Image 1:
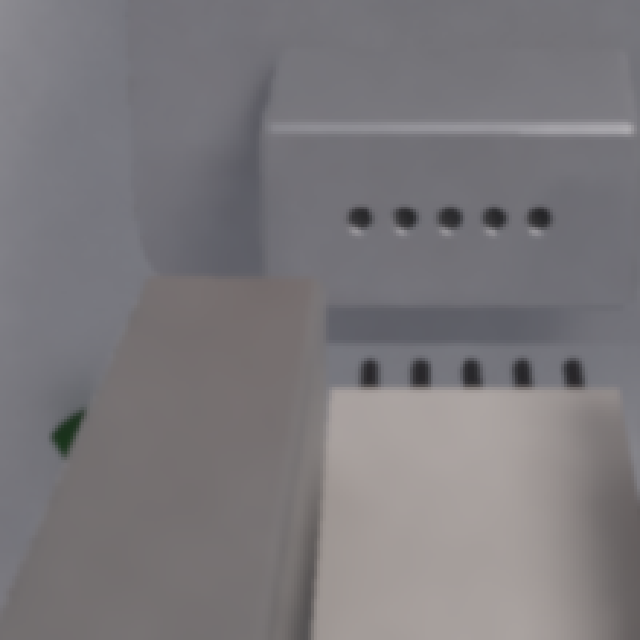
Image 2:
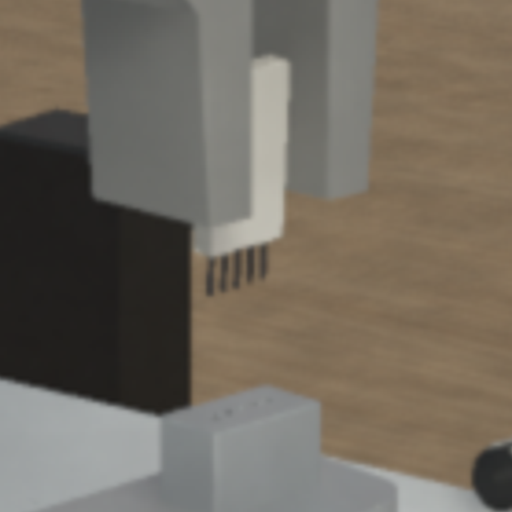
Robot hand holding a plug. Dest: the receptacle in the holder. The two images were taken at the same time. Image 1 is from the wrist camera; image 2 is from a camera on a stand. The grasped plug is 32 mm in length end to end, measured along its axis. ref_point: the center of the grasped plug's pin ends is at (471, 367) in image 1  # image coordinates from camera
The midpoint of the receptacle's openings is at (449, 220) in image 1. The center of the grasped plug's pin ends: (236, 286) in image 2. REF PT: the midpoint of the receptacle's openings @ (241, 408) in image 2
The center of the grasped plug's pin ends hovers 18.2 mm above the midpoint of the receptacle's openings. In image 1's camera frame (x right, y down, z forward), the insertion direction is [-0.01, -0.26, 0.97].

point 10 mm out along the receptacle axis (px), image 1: (447, 297)
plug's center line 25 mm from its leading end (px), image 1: (485, 617)
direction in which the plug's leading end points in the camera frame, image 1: [-0.03, -0.19, 0.98]
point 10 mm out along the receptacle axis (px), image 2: (241, 340)
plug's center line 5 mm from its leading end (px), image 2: (237, 253)
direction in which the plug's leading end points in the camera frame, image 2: [-0.05, 0.91, 0.42]
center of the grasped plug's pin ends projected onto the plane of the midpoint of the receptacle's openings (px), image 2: (235, 410)
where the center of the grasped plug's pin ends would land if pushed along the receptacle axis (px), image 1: (472, 218)
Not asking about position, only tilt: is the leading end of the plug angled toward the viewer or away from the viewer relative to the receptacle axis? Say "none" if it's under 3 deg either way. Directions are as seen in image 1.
away
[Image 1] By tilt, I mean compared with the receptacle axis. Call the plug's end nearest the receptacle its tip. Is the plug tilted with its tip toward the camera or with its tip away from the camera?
It's tilted 4° with its tip away from the camera.
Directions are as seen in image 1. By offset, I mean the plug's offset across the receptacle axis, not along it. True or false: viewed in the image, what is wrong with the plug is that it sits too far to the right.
True
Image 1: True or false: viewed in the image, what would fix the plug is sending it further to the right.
False
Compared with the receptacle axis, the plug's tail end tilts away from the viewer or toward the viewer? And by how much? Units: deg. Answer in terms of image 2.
toward, 4 deg
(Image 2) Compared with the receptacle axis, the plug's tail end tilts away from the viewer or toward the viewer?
toward
